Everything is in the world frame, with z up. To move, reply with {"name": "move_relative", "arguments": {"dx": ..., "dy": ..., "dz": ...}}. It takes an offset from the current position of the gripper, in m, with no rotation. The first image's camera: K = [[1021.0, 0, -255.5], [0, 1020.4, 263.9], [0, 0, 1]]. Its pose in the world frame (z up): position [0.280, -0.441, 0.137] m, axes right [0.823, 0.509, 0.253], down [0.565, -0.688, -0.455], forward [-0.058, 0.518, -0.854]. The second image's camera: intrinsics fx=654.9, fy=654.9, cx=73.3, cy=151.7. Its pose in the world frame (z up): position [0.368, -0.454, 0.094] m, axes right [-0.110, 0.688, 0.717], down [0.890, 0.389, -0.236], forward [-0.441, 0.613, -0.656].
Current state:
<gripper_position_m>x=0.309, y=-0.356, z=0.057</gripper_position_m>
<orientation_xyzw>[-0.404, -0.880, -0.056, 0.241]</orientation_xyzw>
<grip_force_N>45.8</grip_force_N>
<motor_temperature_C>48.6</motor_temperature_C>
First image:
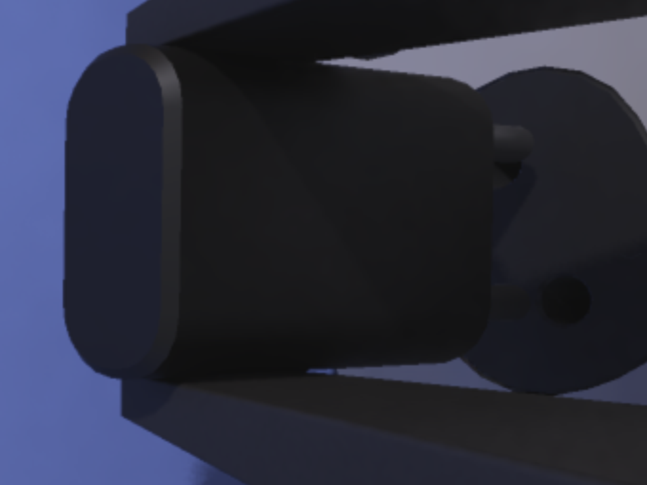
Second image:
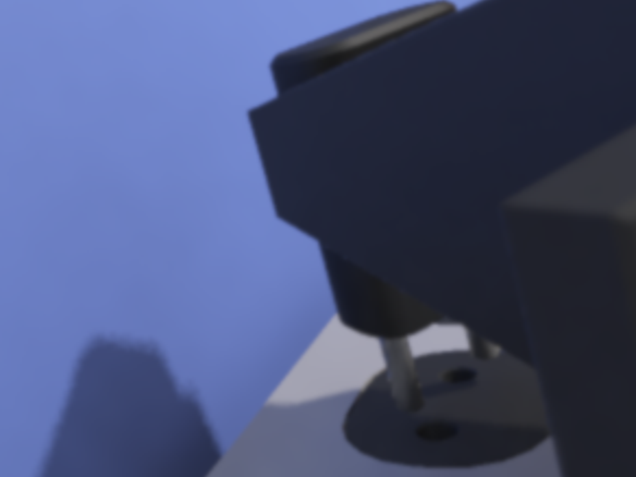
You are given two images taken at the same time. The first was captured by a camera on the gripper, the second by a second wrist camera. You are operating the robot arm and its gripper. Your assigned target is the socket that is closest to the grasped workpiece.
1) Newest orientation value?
[-0.404, -0.880, -0.056, 0.241]

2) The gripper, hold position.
{"name": "move_relative", "arguments": {"dx": 0.000, "dy": 0.000, "dz": 0.000}}
